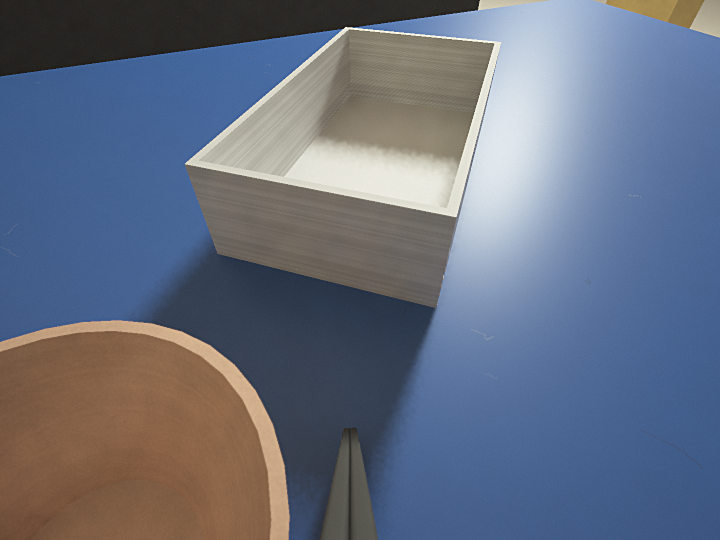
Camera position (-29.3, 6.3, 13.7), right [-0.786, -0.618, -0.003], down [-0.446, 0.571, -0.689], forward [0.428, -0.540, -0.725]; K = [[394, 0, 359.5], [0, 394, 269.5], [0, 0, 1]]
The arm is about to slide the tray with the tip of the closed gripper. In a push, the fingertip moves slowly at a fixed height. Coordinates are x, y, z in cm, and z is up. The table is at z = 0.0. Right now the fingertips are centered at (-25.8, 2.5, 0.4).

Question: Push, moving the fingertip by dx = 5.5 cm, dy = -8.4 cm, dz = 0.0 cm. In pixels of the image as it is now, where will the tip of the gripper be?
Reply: (370, 233)

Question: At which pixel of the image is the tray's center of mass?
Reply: (379, 144)

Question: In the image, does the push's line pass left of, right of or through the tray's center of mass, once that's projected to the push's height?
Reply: Through it

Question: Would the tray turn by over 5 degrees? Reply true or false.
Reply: false
